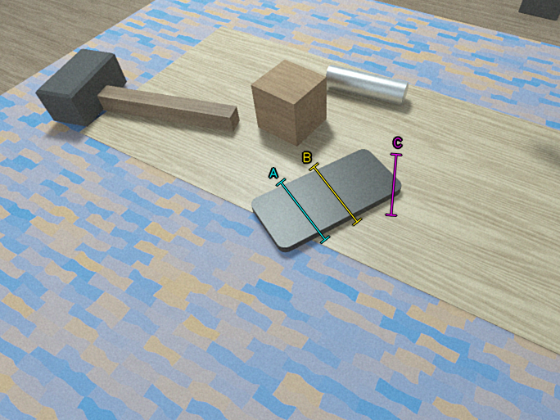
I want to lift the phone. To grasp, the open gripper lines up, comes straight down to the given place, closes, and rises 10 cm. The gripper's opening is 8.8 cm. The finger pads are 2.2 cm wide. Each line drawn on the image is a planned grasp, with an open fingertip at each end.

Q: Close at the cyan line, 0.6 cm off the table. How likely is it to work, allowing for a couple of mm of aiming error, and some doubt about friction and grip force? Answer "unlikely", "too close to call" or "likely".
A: likely
